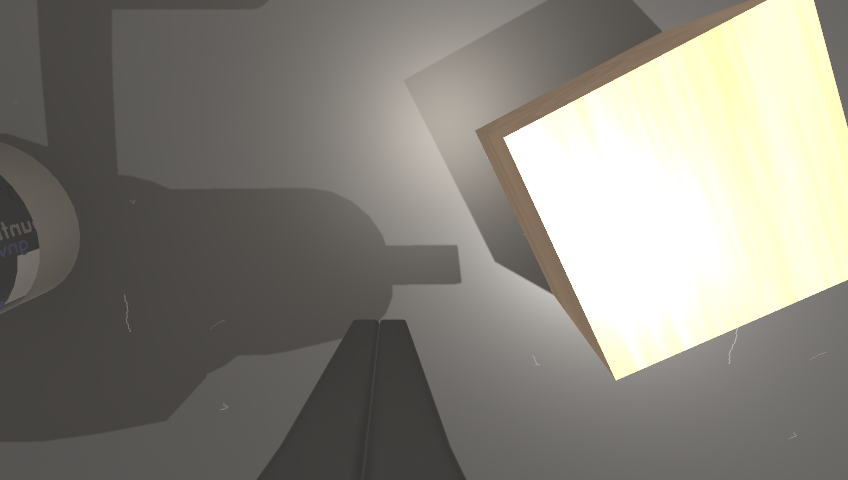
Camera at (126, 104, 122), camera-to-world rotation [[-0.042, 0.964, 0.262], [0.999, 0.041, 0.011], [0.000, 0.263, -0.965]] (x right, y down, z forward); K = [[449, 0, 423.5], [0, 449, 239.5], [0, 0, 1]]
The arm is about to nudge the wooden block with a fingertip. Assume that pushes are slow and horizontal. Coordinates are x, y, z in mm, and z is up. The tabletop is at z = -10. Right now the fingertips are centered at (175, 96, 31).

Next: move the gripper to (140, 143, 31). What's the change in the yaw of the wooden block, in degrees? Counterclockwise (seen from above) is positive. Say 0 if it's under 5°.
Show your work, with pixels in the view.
The push goes from (381, 342) to (613, 199).
In the view, it goes mostly right.
The center of mass is at (642, 185). Projected to the push's height, it's at (681, 197).
The push's line passes above the center of mass.
Pushing right, above the center of mass, turns it clockwise.
Answer: -14
